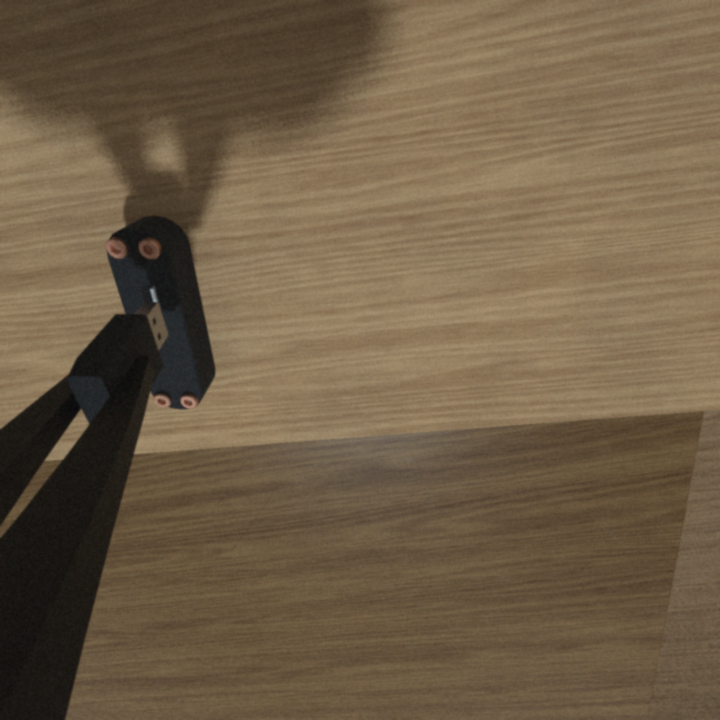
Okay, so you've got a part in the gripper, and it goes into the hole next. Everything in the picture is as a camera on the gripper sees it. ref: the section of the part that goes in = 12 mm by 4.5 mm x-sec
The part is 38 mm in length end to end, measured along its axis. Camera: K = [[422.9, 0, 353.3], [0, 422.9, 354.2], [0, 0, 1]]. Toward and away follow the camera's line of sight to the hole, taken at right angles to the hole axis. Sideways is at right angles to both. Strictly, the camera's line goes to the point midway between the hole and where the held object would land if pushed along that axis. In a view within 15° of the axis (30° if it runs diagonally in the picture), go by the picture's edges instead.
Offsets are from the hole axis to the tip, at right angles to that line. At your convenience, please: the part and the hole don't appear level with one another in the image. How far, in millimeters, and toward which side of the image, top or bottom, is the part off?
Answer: Toward the bottom, 4.1 mm
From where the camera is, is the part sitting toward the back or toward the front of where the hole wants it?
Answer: front
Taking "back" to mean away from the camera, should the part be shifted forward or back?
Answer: back
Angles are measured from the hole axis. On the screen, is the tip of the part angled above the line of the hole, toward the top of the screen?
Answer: Yes
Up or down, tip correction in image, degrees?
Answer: Down 5°
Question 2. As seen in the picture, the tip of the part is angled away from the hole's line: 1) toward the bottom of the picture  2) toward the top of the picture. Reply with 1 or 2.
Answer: 2
